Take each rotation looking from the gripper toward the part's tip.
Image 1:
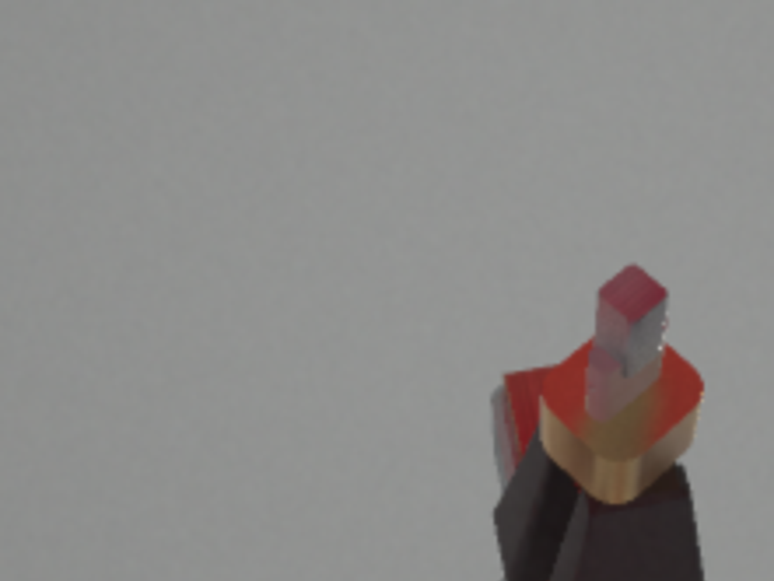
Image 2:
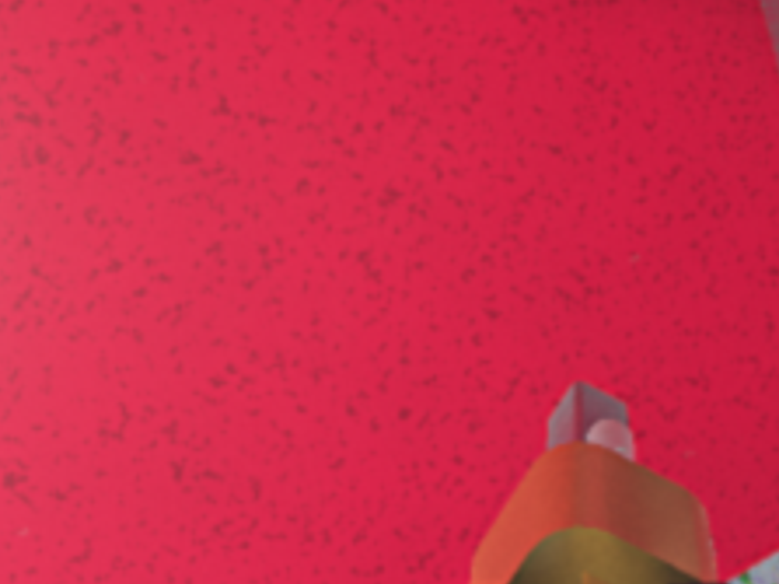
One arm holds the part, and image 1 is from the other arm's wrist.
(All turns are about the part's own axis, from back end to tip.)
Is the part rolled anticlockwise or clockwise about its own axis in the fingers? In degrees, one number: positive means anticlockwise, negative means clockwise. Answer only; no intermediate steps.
-32
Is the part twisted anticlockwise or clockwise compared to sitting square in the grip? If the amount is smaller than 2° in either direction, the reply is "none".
Clockwise
